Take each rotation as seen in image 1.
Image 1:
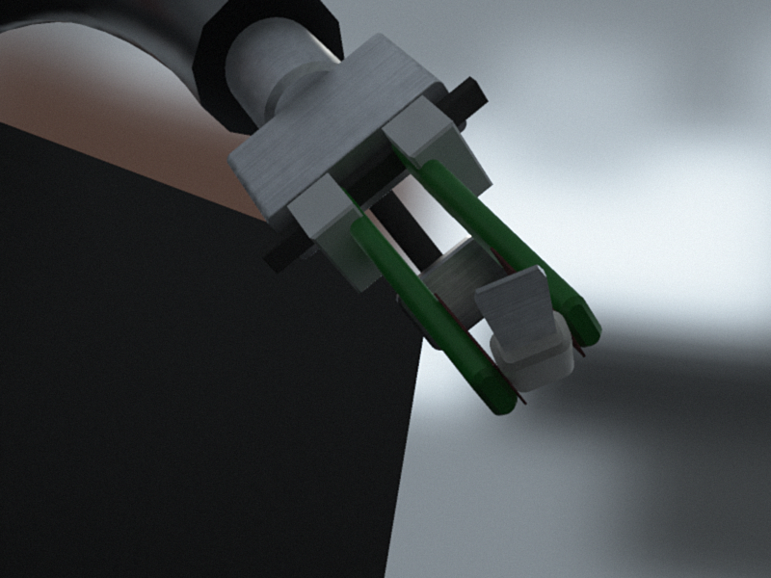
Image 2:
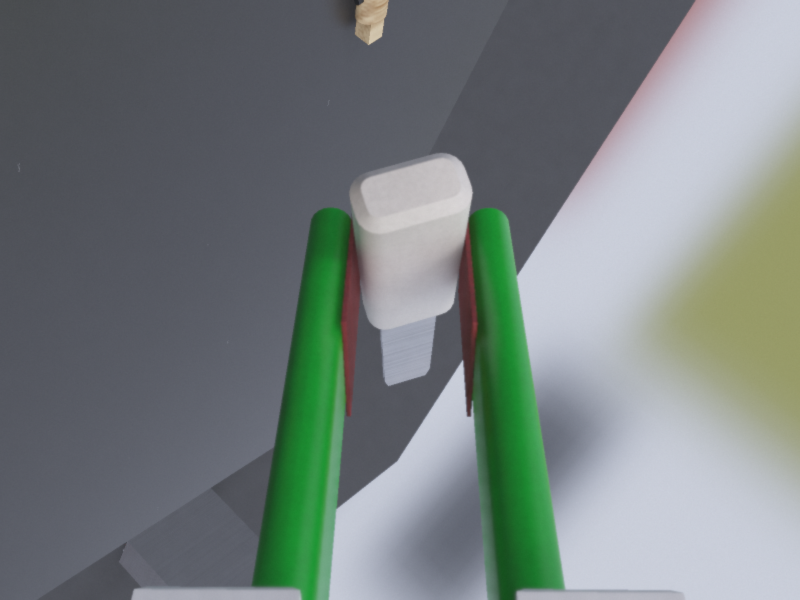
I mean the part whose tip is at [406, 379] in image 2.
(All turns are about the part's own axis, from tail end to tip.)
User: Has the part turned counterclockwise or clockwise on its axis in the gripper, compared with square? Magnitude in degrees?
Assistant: 17° clockwise
